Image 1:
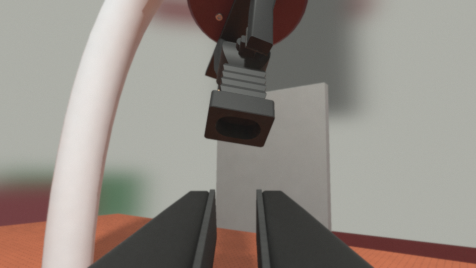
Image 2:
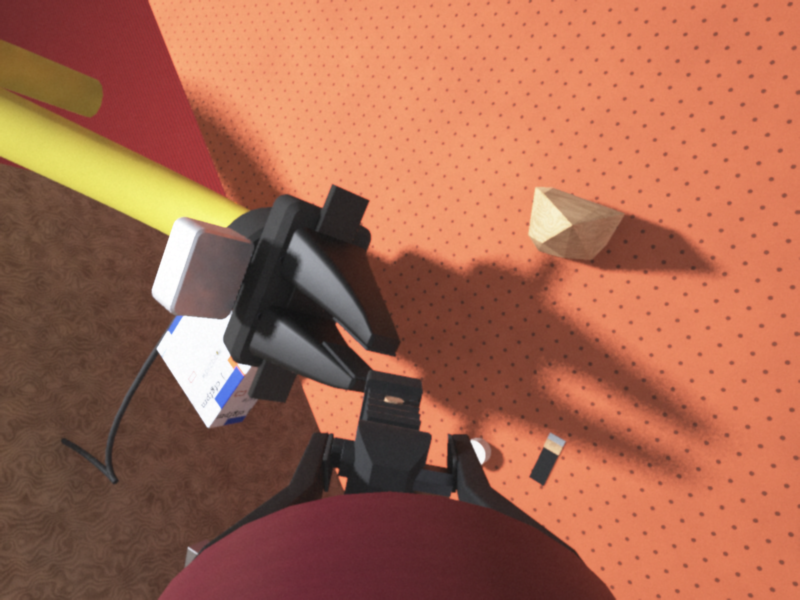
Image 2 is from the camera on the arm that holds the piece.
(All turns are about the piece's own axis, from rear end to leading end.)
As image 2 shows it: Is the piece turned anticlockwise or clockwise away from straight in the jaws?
Clockwise
